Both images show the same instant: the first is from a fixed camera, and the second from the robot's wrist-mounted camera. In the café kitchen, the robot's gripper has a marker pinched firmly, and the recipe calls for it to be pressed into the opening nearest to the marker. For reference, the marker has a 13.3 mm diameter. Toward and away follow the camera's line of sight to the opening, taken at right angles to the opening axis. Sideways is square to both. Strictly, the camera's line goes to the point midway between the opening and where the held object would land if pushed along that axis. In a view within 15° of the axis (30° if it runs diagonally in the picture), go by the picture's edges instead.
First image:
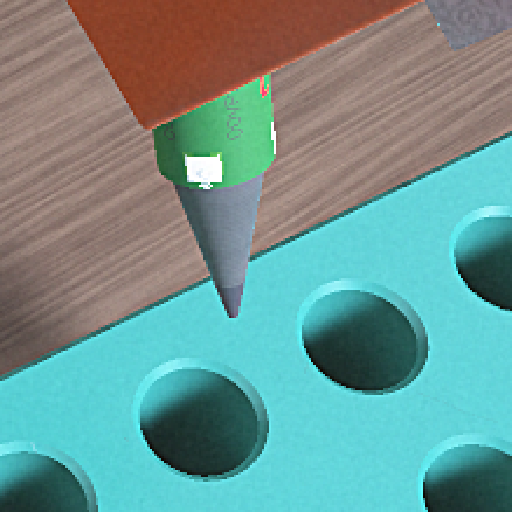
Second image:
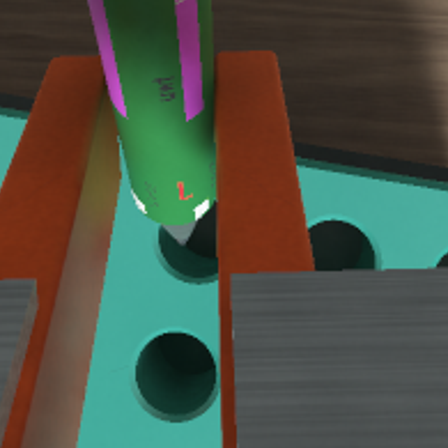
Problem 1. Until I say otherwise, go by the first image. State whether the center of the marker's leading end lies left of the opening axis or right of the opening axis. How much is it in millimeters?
1.8 mm left
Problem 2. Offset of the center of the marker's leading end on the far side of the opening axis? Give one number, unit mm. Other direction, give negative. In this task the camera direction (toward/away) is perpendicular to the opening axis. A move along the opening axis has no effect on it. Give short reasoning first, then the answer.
Leading end at (233, 314), opening at (200, 417)
Gap along the axis ≈ 27.3 mm
Pushed straight in, it lands at (190, 408)
Its miss has a component of 4.7 px away from the camera
Scale that way ≈ 6.31 px/mm
Offset = 4.7 / 6.31 = 0.7 mm
Final answer: 0.7
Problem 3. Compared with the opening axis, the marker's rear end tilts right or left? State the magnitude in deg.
23° left
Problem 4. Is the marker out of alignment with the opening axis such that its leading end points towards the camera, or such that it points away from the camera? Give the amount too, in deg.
15° towards
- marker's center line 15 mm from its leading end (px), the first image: (222, 216)
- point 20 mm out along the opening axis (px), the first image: (231, 352)
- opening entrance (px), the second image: (198, 237)
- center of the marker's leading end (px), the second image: (182, 241)
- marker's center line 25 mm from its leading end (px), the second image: (174, 181)
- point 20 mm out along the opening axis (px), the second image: (187, 247)
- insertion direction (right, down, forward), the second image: [0.09, 0.07, 0.99]
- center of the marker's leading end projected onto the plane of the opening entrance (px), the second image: (197, 228)
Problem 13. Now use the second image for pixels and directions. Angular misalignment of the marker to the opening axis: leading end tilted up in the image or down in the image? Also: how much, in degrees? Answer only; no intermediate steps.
27° down
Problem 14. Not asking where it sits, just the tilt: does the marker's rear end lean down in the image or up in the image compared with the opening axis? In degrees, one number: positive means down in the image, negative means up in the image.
-27
